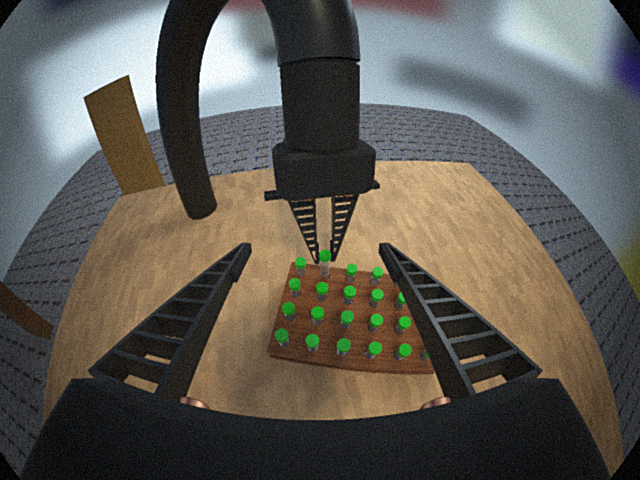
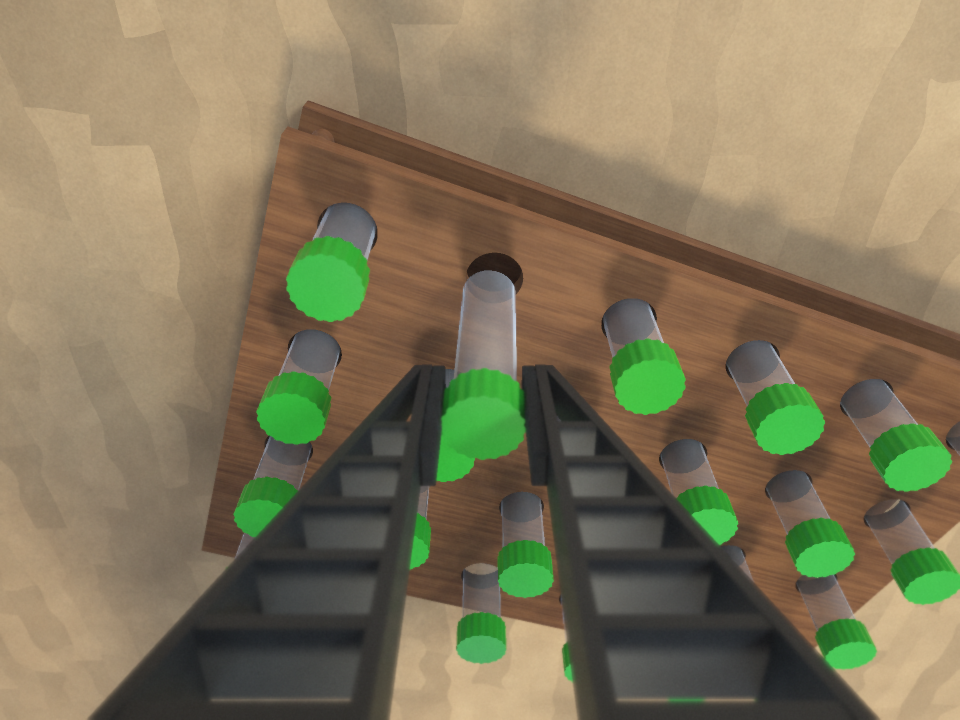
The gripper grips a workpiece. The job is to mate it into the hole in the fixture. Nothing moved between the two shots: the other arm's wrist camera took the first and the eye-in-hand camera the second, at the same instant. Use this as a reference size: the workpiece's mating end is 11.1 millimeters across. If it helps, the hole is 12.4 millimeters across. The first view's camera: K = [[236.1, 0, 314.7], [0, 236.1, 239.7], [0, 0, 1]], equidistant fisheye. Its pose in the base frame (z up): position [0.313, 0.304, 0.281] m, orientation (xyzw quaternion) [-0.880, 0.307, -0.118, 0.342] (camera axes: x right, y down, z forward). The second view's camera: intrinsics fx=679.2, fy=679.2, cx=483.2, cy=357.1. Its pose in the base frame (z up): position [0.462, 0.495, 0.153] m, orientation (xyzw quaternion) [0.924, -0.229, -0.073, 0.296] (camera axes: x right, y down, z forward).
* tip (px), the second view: (489, 291)
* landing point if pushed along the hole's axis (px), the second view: (489, 280)
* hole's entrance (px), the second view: (494, 278)
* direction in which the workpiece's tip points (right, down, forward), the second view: [0.03, -0.60, 0.80]
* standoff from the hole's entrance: 4.5 mm
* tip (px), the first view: (324, 274)
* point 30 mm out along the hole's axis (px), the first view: (326, 261)
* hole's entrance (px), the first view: (325, 275)
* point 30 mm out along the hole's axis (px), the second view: (496, 359)
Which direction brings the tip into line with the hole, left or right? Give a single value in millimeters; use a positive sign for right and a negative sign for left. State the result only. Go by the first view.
1.0
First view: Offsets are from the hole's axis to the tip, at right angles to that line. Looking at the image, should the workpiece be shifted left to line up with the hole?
No
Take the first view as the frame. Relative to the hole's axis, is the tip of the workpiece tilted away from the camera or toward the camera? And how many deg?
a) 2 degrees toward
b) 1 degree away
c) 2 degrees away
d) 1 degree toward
c
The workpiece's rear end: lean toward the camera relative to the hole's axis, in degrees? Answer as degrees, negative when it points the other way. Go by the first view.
2
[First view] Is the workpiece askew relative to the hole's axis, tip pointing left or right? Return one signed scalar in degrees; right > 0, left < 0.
1
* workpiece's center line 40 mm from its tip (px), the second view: (483, 417)
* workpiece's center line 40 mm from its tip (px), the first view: (324, 255)
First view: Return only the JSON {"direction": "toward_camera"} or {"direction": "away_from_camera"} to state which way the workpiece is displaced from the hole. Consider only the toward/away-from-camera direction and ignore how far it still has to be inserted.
{"direction": "toward_camera"}
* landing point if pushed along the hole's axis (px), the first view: (324, 276)
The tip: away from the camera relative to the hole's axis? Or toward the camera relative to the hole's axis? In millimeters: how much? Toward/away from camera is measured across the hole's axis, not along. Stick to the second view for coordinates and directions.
away, 0.5 mm
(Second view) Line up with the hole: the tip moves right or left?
right
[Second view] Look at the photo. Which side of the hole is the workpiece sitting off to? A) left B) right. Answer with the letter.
A
